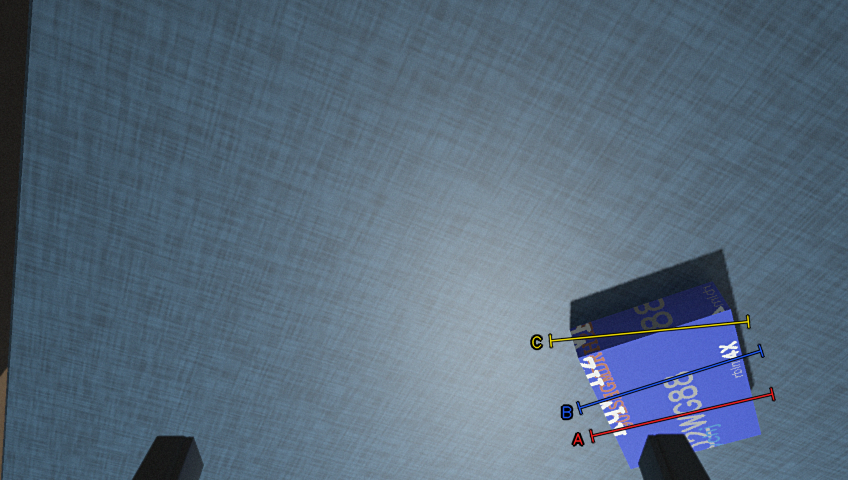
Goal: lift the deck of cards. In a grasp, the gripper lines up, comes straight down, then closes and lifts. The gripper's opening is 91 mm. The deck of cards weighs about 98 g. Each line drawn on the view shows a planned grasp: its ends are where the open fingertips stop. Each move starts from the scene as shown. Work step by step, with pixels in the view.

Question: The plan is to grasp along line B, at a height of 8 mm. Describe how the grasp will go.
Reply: Open fingertips: [579, 408] and [761, 350]
Way in: clear.
The fingers overlap it by 11 mm from their tips.
Width at the pads: 67 mm
Once gripped, the pads press on it head-on.
Weight: about 98 g
Center of mass: [668, 383], 1 mm horizontally from the middle of where it's gripped
The pads can hold that.
Answer: It's held firmly, and lifts cleanly.

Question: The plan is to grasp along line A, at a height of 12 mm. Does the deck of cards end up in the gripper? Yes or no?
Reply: Open fingertips: [591, 436] and [772, 394]
Way in: clear.
The fingers overlap it by 7 mm from their tips.
Width at the pads: 67 mm
Once gripped, the pads press on it about 5° from head-on.
Weight: about 98 g
Center of mass: [668, 383], 24 mm horizontally from the middle of where it's gripped
The pads can hold that.
Answer: Yes
